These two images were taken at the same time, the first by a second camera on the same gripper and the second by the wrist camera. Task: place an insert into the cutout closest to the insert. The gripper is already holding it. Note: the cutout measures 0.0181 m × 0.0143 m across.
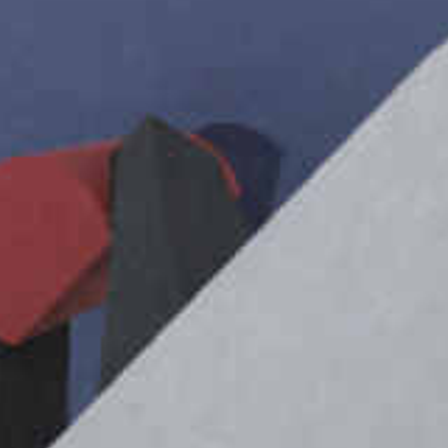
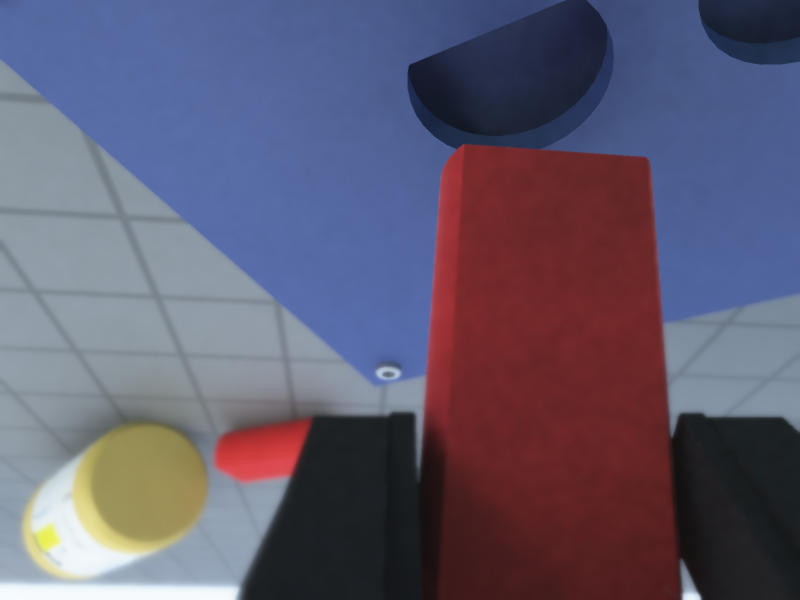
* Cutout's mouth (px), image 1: (232, 191)
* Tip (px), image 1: (173, 204)
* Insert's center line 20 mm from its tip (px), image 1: (99, 228)
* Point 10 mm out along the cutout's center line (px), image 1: (211, 219)
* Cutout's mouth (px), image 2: (508, 80)
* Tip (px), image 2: (542, 185)
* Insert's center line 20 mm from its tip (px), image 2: (542, 411)
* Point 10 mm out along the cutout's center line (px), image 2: (520, 159)
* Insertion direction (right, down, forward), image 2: [0.00, -0.83, 0.56]
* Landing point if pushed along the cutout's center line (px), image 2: (531, 120)
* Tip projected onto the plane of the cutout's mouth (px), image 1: (193, 181)
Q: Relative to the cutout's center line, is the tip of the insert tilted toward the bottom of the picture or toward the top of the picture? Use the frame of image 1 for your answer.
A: Down
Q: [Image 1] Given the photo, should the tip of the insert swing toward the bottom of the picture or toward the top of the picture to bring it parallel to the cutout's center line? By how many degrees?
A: 11° up
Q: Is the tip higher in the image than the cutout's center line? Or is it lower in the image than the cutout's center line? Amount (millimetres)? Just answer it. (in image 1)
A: 0.7 mm higher
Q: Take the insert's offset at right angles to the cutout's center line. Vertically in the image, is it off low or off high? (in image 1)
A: High
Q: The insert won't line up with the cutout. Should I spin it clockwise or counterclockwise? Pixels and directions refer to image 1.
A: Spin it 26° counterclockwise.
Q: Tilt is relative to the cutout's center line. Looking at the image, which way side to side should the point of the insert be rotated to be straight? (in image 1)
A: Left
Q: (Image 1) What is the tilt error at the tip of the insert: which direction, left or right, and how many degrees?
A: Right, 6°
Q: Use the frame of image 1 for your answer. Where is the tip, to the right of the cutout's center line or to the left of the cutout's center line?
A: Left
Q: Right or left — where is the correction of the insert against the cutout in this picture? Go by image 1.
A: Right
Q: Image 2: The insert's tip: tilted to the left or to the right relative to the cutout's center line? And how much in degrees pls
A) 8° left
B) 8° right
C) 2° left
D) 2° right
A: B
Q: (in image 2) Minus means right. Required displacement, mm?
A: 1.5 mm
